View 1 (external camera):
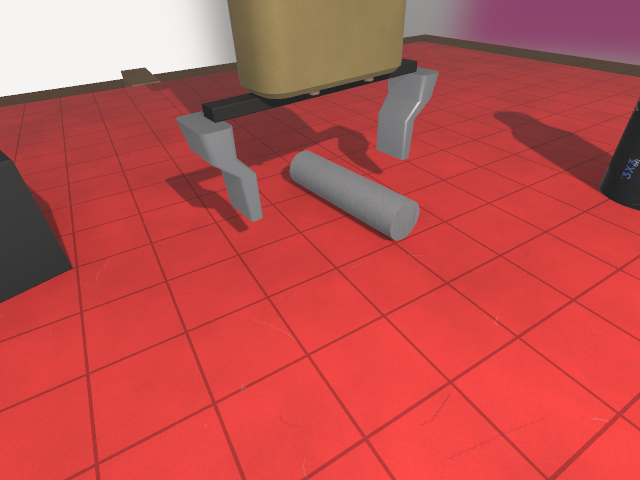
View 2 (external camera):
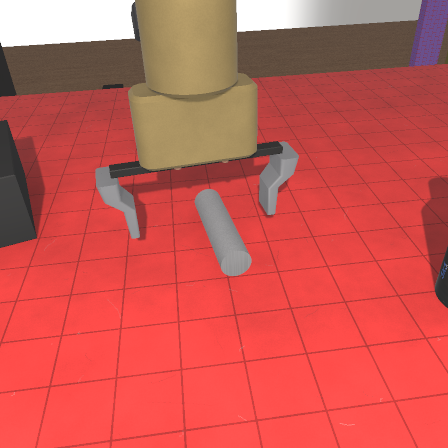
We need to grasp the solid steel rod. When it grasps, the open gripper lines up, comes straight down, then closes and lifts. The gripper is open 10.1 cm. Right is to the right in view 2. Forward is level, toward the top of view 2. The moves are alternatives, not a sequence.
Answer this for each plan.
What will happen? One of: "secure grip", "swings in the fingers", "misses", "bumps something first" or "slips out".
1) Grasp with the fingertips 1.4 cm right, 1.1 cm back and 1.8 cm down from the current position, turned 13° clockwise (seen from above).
secure grip
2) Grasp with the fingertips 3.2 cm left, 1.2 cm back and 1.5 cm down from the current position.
bumps something first
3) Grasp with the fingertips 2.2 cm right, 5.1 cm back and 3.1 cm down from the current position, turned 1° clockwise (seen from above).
bumps something first
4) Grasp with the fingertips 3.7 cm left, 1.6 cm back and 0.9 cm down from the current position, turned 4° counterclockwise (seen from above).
bumps something first
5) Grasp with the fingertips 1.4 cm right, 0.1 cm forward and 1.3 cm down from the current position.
secure grip
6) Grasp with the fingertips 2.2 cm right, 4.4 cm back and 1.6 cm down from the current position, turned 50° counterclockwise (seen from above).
slips out
